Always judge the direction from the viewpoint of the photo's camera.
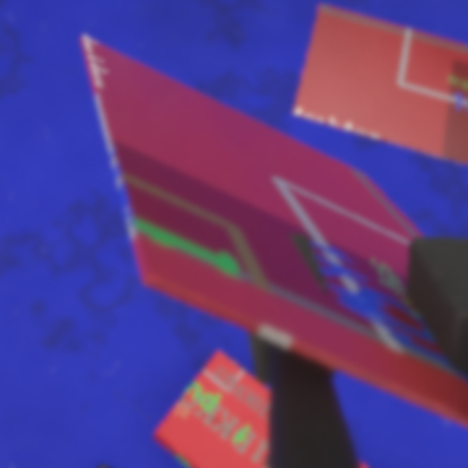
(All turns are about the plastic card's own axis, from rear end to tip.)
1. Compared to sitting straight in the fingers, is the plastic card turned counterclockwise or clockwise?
clockwise

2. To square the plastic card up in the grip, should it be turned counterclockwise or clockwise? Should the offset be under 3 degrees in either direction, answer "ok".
counterclockwise
